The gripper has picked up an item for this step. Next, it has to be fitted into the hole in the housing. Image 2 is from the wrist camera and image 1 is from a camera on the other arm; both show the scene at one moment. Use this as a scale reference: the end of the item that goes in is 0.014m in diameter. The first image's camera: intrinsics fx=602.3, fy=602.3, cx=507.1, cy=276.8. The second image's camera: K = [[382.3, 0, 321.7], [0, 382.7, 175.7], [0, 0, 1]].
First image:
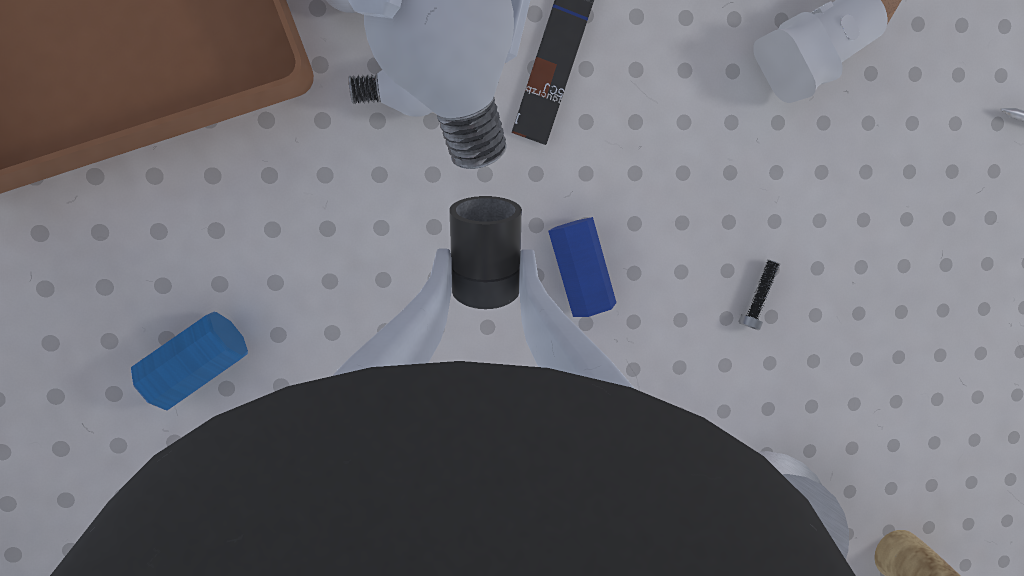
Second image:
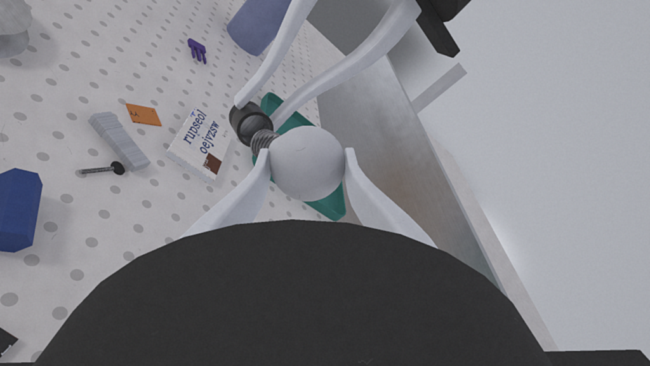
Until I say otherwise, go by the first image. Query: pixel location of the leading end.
(479, 152)

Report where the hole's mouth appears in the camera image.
(485, 209)

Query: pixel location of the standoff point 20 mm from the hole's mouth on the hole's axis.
(485, 129)

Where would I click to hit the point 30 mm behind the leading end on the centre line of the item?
(442, 30)

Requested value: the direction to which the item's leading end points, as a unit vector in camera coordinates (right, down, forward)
[0.22, 0.69, 0.69]

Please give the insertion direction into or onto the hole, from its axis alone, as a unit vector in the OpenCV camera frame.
[-0.02, 0.87, 0.49]

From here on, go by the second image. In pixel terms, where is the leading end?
(262, 143)

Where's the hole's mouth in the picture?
(255, 130)

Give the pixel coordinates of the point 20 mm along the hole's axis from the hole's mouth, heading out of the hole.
(265, 143)

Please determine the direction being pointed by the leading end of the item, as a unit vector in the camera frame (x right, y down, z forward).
[-0.67, -0.31, 0.67]

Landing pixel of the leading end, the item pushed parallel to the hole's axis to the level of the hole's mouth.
(255, 134)

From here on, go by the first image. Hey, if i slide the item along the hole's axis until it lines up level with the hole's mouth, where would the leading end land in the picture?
(479, 207)

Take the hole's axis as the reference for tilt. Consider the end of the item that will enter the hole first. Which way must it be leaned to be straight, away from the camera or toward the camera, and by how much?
Toward the camera, 15°

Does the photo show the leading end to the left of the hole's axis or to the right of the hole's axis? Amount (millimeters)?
left, 1.4 mm

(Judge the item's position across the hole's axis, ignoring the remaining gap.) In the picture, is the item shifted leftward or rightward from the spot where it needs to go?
It's shifted leftward.

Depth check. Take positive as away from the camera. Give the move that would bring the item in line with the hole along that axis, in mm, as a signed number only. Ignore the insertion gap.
-1.5

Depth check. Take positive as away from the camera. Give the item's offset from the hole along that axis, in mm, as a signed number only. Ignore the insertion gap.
+1.5
